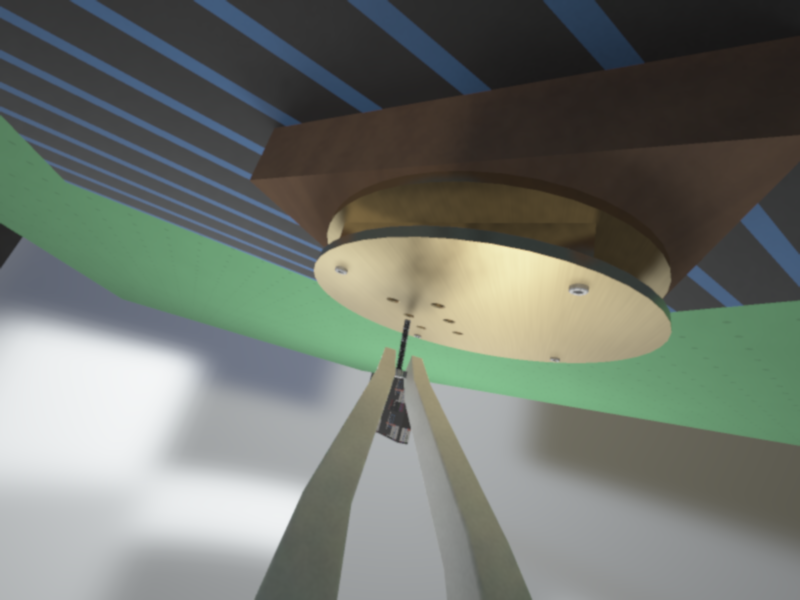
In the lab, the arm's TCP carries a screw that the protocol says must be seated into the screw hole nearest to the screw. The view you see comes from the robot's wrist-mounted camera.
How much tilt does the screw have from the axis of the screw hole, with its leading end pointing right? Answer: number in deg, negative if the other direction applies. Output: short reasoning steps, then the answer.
Leading end at (407,319)
20 mm back along its center line: (399,367)
If it were straight, that would be at (395,366)
The difference has a component of 3.4 px right
At about 2.49 px/mm, that's 3.4 / 2.49 = 1.4 mm
Its back end leans asin(1.4 / 20) = 4° that way, so its leading end points left
Final answer: -4

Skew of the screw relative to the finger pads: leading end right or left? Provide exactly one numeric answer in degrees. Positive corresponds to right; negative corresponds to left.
-6
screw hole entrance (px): (408,315)
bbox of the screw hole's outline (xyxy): [403, 313, 414, 317]
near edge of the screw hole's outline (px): (409,314)
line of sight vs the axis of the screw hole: 75°
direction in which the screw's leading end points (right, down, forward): [0.18, -0.94, 0.28]
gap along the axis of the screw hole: 2.0 mm
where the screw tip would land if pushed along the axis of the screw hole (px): (409,315)
